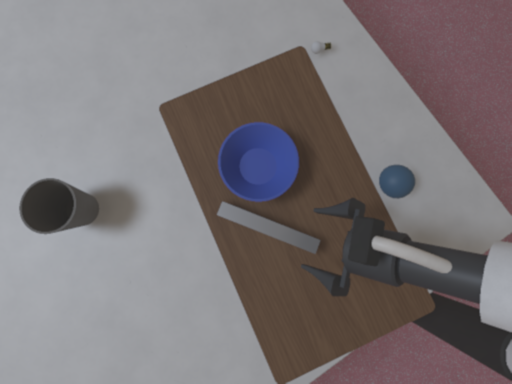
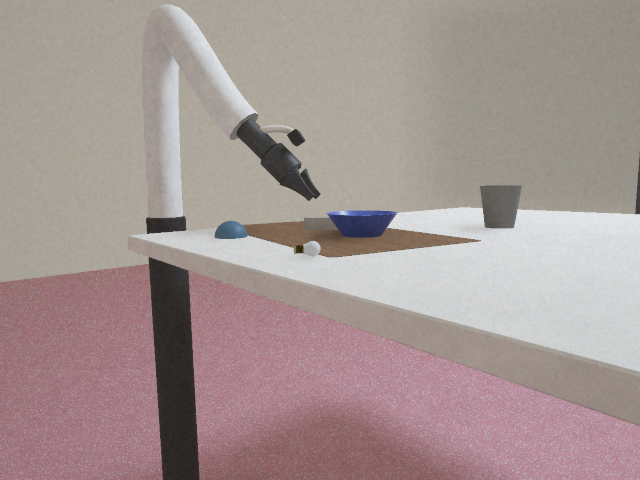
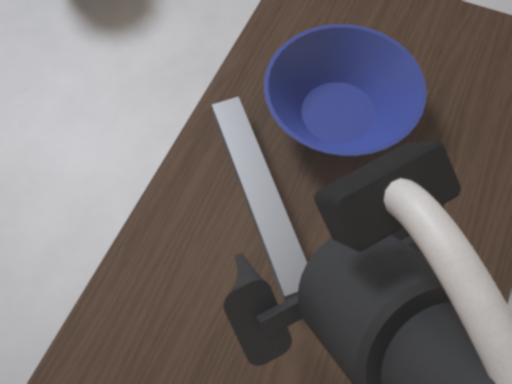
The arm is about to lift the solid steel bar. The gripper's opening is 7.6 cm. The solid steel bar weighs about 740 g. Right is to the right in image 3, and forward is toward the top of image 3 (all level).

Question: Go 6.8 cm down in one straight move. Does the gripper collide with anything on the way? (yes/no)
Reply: yes
